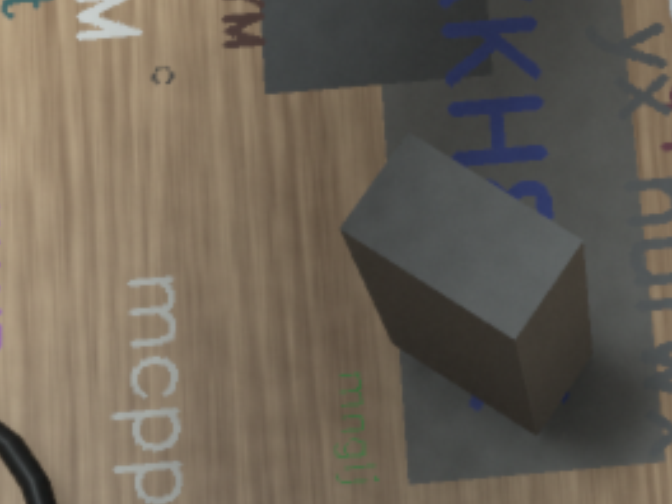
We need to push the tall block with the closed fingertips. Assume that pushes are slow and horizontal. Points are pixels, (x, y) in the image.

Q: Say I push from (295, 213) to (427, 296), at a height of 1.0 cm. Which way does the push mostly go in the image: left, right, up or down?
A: right

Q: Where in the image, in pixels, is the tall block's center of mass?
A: (478, 297)

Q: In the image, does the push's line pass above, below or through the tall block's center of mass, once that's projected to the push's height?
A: Through it

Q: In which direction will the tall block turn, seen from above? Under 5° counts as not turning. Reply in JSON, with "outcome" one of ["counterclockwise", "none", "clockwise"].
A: {"outcome": "none"}
